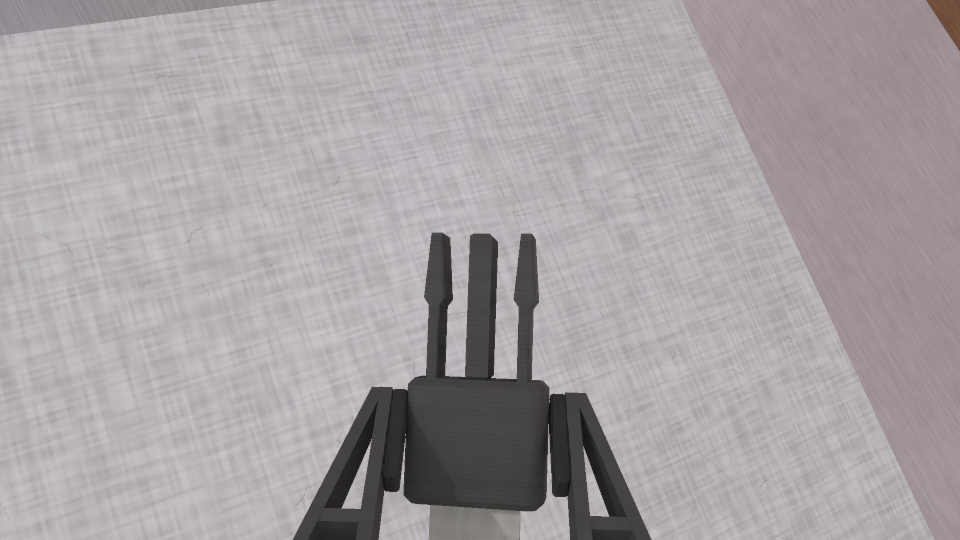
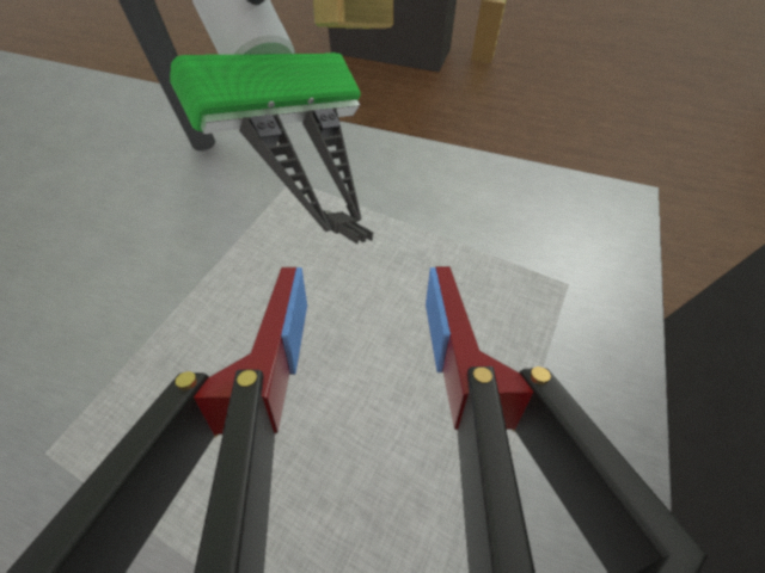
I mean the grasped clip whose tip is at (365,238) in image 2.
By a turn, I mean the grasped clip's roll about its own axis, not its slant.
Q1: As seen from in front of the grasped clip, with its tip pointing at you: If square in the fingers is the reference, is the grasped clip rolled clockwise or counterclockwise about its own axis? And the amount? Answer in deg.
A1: Clockwise, 9°
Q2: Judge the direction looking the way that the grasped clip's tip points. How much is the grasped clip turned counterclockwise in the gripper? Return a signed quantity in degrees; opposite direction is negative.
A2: 9
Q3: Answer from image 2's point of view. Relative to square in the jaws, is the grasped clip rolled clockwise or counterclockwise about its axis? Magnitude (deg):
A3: Clockwise, 9°
